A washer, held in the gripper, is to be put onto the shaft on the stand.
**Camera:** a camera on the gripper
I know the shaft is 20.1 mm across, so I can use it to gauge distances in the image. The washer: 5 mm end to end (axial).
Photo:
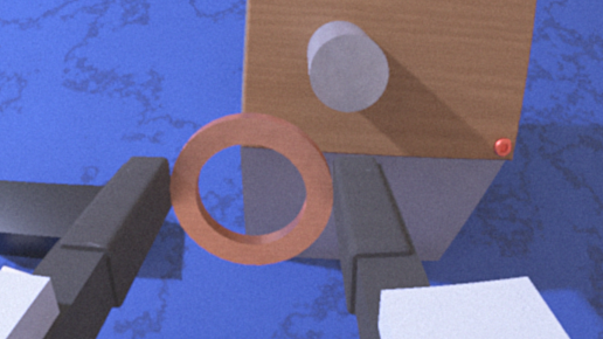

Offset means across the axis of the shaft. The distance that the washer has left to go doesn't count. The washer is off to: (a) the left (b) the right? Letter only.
a

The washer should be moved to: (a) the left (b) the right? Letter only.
b

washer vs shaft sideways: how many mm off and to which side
25 mm, left

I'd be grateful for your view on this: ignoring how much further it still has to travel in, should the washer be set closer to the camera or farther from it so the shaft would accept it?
closer

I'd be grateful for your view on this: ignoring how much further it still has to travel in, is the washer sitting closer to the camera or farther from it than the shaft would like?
farther

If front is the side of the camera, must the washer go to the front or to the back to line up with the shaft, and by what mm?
To the front, 26 mm.
